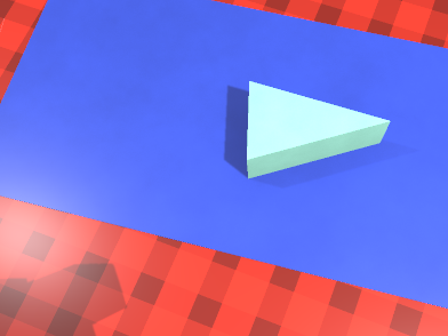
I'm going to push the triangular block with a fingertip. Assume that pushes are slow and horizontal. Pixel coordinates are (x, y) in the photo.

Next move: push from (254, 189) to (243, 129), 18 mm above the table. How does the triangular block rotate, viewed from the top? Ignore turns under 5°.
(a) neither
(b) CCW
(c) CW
c
